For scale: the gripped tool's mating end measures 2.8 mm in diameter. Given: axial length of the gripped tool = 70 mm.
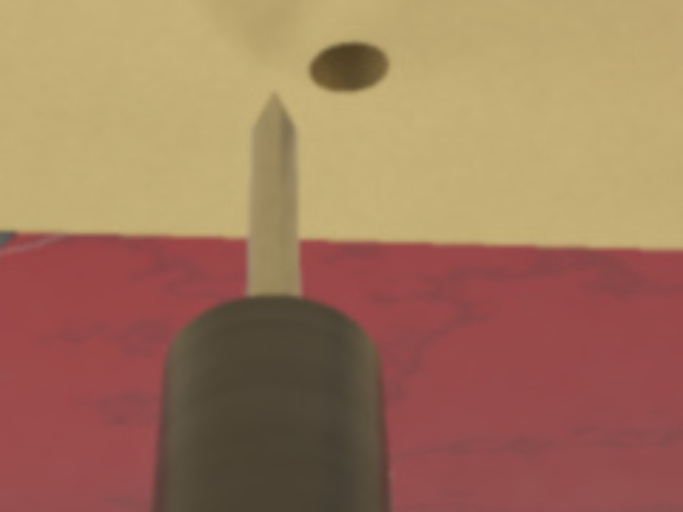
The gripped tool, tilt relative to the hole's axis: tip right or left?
Right

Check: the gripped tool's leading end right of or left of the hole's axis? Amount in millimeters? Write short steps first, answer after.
Tip at [274, 94], hole at [349, 68]
Gap along the axis ≈ 1.4 mm
Pushed straight in, it lands at [273, 76]
Its miss has a component of 76.6 px left
Scale that way ≈ 16.08 px/mm
Offset = 76.6 / 16.08 = 4.8 mm
Final answer: Left, 4.8 mm

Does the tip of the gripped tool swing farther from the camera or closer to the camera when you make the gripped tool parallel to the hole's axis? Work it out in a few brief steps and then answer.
If it were straight, the gripped tool would be seen about 52° from end-on
It's seen about 35° from end-on
Its tail end leans 52 - 35 = 17° closer to the camera, so its tip points farther from the camera
Final answer: Closer

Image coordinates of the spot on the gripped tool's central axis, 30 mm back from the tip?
[272, 466]

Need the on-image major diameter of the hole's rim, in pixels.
81 px

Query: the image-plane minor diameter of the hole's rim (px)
50 px

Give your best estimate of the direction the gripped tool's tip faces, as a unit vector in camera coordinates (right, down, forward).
[0.00, -0.53, 0.85]

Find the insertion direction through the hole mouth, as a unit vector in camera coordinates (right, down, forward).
[-0.07, -0.76, 0.65]

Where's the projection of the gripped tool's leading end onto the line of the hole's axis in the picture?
[351, 85]
